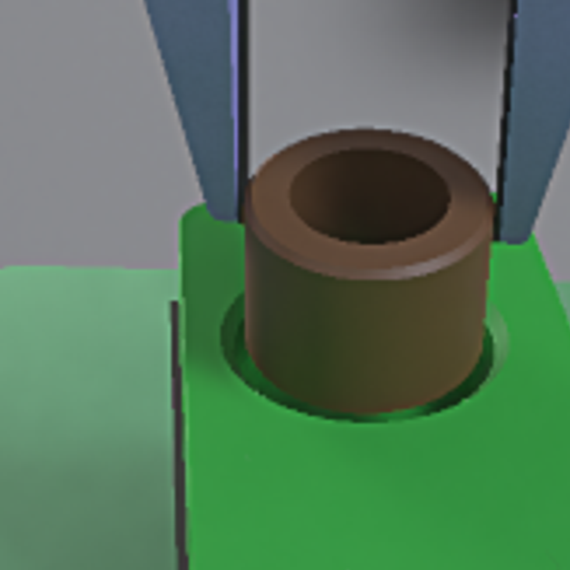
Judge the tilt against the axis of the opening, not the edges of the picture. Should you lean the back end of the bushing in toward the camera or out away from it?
away
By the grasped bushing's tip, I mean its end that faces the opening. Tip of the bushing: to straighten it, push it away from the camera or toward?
Toward
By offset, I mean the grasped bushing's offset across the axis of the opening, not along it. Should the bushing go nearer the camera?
No
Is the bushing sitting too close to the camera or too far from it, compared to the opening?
Too close
